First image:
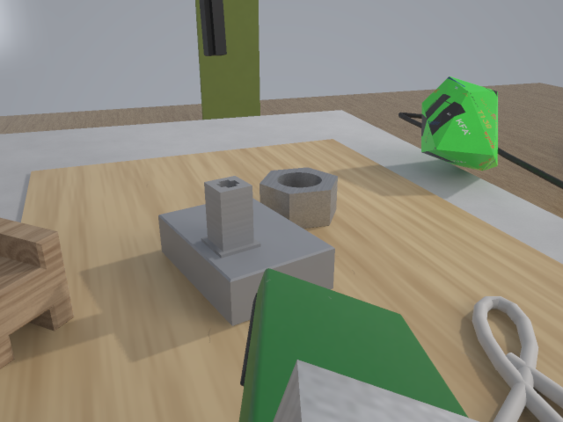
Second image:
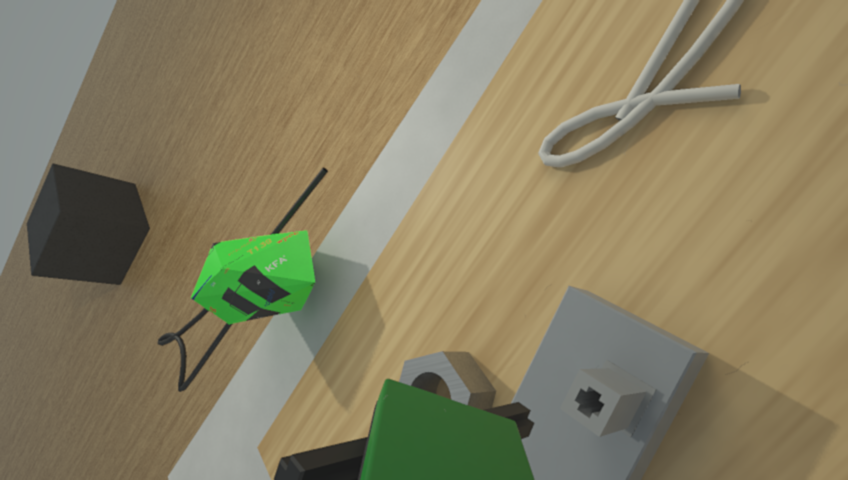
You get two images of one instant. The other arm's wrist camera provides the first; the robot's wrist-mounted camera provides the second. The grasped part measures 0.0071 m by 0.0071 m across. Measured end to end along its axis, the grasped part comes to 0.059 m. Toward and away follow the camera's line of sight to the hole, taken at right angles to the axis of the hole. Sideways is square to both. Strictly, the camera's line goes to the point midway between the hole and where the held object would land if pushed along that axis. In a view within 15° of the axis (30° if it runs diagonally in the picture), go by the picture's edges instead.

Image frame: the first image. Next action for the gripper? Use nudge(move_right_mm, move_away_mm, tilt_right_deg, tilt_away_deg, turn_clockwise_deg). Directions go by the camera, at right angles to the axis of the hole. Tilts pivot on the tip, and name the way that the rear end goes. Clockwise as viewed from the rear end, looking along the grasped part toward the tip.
nudge(2.3, 2.5, 2, -3, 2)
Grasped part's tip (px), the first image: [215, 55]
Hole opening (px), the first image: [228, 183]
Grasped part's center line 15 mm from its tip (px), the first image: [211, 8]
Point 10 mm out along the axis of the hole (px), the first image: [226, 158]
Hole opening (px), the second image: [589, 402]
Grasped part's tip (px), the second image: [519, 420]
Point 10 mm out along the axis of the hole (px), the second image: [575, 404]
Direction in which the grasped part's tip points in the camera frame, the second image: [0.65, 0.12, 0.75]
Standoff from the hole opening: 0.048 m
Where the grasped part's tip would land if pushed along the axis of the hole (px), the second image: [600, 405]
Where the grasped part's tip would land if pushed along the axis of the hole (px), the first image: [222, 186]

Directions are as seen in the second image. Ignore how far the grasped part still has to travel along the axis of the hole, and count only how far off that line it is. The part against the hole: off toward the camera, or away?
toward the camera

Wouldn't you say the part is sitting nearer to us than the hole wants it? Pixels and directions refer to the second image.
Yes
